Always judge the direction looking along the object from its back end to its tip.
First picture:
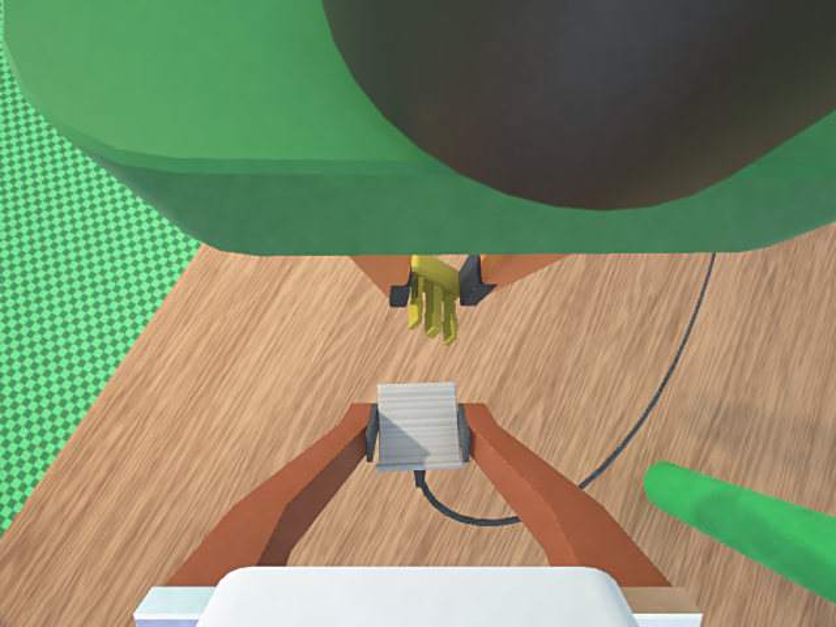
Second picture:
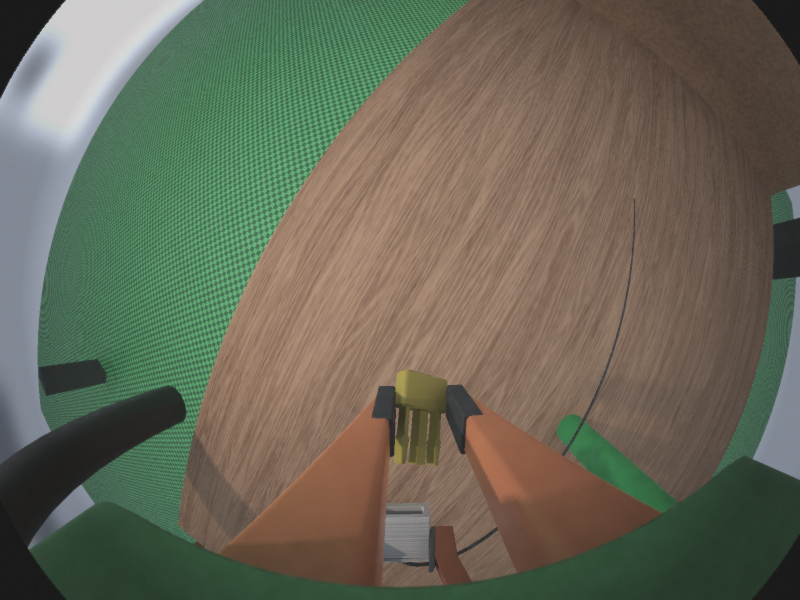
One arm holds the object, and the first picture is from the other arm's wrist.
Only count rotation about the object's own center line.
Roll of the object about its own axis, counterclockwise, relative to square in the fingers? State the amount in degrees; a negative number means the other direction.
+31.7
